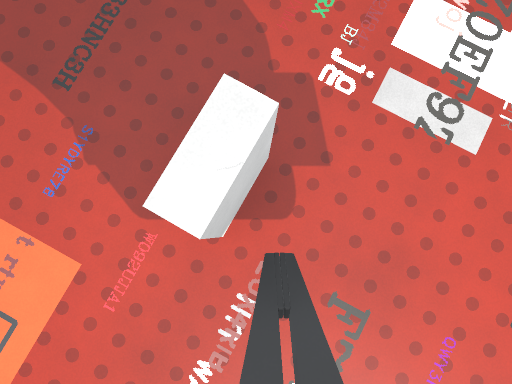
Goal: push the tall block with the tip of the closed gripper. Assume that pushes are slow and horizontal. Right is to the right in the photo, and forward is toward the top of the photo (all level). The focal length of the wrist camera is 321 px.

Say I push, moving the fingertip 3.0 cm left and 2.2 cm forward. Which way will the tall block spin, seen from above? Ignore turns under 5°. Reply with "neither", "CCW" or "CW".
CW

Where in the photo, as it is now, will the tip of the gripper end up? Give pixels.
(201, 200)

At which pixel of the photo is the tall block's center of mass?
(223, 175)
